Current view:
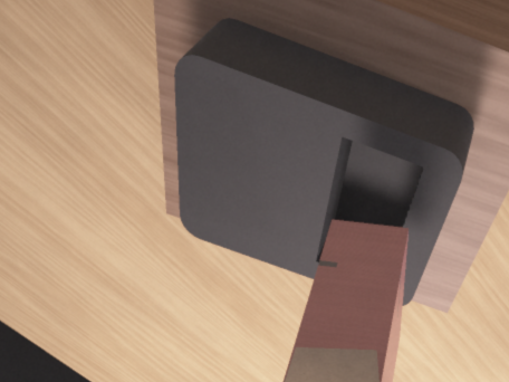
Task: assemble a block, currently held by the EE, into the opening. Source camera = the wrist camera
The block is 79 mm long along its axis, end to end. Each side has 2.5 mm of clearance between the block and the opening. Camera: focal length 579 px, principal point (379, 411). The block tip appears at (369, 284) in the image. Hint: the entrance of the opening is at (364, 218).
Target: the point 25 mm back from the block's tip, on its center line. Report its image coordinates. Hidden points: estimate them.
(355, 345)
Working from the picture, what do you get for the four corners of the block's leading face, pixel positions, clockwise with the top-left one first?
(332, 219), (408, 227), (399, 338), (337, 330)
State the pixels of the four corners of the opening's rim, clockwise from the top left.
(341, 136), (424, 167), (383, 285), (315, 261)
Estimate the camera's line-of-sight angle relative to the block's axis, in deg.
43°
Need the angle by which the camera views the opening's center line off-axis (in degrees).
37°
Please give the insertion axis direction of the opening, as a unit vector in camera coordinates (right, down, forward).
[0.22, -0.77, 0.59]
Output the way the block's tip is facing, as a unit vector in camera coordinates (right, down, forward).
[0.14, -0.81, 0.57]
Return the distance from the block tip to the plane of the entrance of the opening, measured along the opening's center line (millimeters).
30.2 mm
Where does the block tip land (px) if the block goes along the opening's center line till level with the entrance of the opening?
(389, 226)
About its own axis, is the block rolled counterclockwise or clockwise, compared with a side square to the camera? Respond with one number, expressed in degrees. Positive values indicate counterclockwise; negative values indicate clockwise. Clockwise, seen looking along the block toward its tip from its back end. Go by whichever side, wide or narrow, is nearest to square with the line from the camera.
9
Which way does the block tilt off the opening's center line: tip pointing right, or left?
left
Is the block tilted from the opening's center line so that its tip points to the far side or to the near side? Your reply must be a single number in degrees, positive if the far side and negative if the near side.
-1
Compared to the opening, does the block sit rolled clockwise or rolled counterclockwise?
counterclockwise
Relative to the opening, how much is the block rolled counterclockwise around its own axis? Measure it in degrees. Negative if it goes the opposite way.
13
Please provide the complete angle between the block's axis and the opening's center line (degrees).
5°
